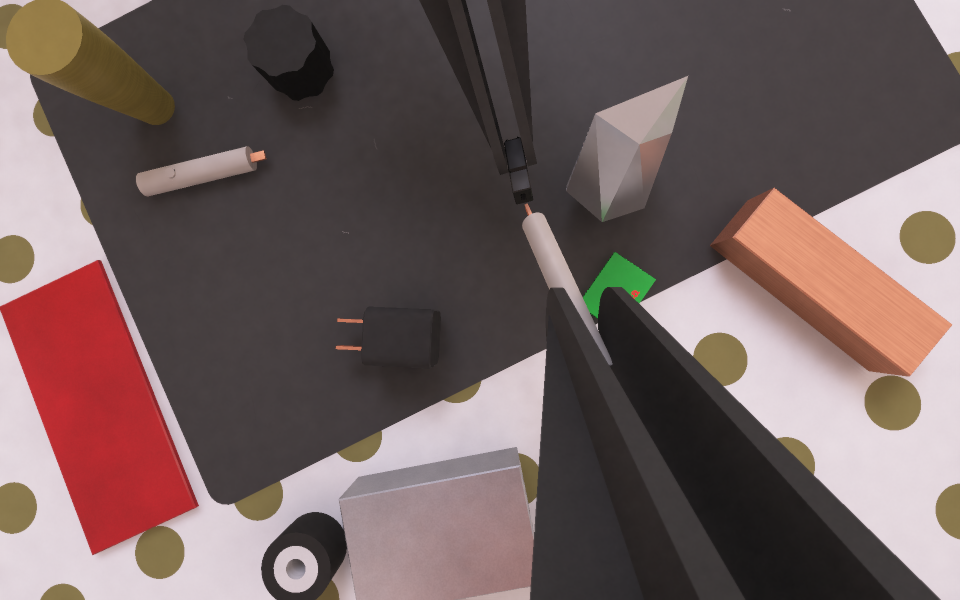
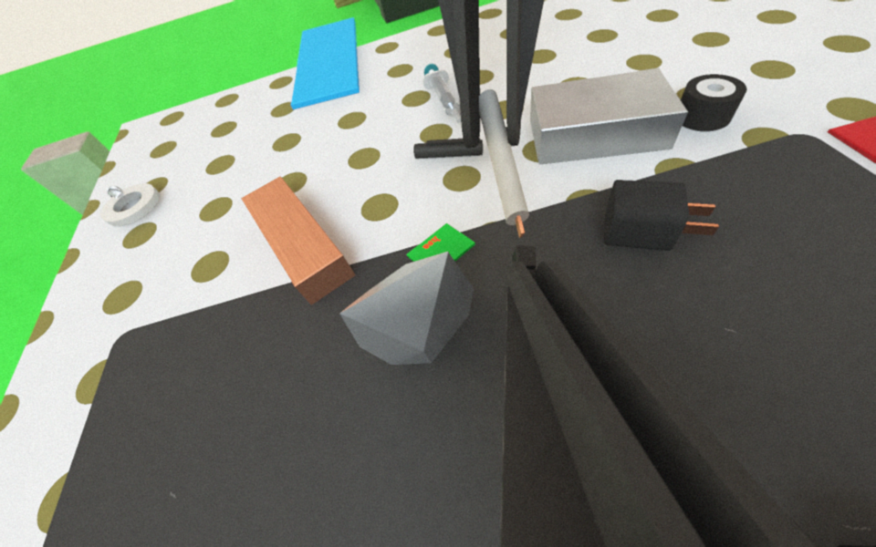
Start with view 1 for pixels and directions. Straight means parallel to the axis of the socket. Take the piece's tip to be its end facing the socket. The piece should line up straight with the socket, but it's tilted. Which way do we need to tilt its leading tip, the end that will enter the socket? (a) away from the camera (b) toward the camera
b

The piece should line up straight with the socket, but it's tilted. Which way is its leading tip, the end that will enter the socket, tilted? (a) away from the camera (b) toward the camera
a

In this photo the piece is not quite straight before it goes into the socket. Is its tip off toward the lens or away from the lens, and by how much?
Away from the lens, 5°

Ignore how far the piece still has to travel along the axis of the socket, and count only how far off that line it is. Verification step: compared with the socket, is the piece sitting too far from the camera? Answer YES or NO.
NO

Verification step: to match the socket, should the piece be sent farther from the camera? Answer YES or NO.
YES

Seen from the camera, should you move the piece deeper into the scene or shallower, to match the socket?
Deeper

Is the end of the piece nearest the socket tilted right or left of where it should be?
left

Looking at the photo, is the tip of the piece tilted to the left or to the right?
To the left.

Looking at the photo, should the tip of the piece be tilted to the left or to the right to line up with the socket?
To the right.
